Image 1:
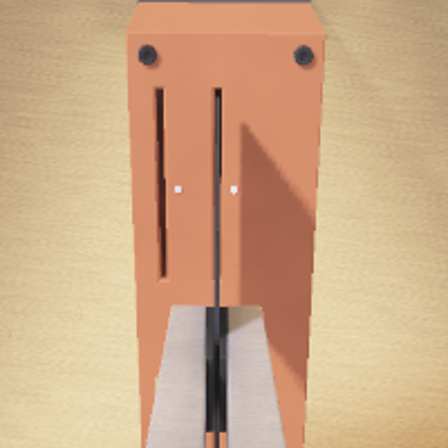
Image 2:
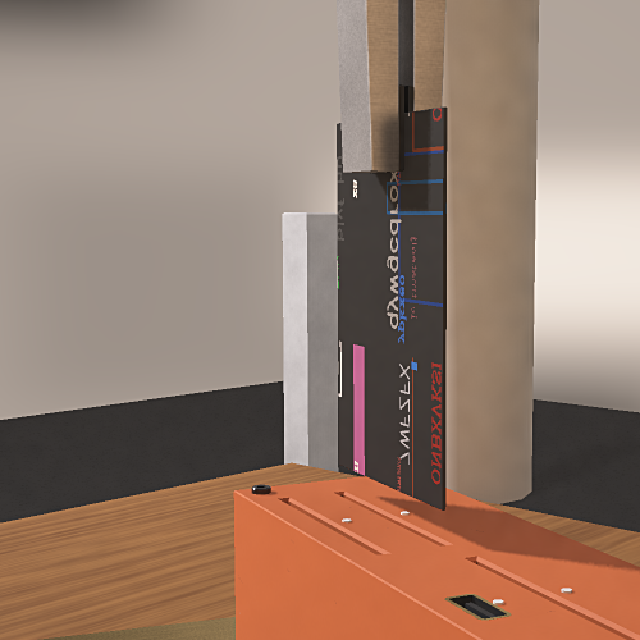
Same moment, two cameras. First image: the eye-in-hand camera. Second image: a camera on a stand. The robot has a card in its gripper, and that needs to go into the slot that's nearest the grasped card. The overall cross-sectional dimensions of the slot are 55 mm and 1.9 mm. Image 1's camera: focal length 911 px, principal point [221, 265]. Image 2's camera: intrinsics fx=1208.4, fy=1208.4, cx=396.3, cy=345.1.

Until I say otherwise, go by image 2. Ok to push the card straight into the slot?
Yes. It's lined up and straight, so push it straight in.
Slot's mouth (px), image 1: [217, 189]
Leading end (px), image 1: [217, 197]
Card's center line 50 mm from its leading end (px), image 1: [217, 280]
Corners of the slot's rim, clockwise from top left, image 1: [214, 91], [221, 91], [220, 278], [214, 278]
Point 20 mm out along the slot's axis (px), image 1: [217, 216]
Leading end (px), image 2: [387, 485]
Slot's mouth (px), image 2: [388, 516]
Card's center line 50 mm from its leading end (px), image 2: [387, 273]
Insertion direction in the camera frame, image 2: [0.00, 0.99, 0.11]
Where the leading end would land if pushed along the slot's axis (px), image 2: [387, 515]
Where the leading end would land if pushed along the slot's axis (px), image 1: [217, 187]
